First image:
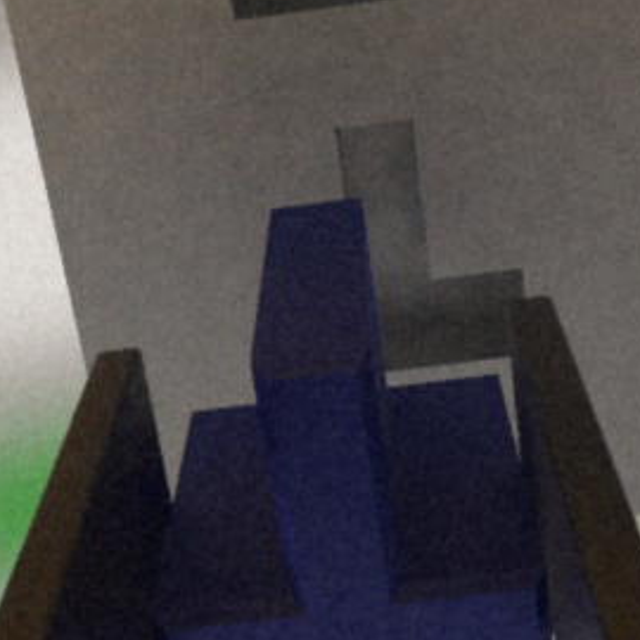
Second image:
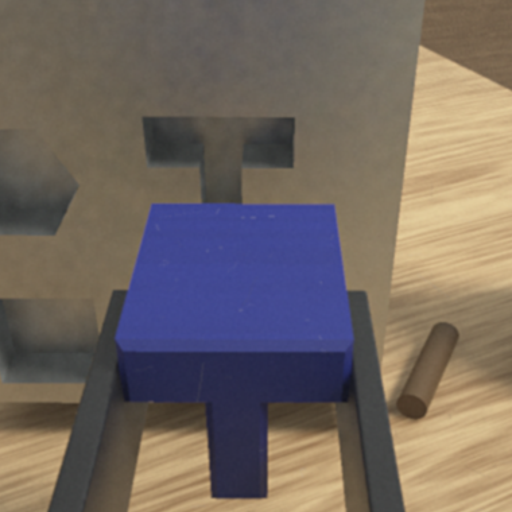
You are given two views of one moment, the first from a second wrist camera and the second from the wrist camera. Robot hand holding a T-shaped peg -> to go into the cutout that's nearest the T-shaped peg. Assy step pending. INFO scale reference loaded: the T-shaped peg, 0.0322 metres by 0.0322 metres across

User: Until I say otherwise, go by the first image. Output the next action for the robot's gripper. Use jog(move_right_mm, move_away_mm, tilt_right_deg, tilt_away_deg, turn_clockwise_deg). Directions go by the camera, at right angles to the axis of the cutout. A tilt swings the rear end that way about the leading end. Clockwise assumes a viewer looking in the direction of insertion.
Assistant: jog(6.4, 1.2, 0, 0, 0)
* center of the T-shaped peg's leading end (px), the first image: (338, 348)
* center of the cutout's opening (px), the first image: (389, 251)
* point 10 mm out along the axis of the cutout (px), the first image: (392, 278)
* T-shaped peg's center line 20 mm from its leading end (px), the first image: (338, 432)
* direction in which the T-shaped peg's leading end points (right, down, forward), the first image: [0.00, -0.42, 0.91]
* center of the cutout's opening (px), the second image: (221, 186)
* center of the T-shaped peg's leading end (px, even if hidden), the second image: (244, 276)
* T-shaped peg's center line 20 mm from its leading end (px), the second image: (241, 341)
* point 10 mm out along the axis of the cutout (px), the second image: (218, 207)
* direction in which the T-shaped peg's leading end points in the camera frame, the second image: [-0.01, -0.59, 0.81]
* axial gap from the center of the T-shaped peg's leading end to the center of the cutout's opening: 34.0 mm
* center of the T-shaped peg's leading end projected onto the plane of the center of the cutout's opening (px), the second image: (249, 193)
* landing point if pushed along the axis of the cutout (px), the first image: (338, 245)
